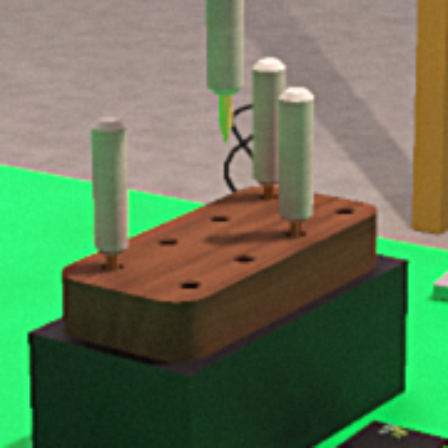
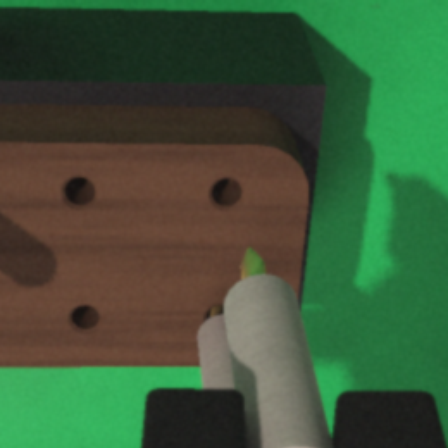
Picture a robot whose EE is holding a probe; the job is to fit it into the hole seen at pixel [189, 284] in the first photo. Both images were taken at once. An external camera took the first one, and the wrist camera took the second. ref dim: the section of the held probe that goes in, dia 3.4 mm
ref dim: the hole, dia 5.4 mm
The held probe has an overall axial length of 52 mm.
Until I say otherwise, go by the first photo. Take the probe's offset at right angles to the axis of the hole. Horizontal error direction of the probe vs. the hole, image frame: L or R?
R
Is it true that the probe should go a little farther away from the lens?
Yes
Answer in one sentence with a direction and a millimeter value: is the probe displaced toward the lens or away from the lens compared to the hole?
It is displaced 6 mm toward the lens.
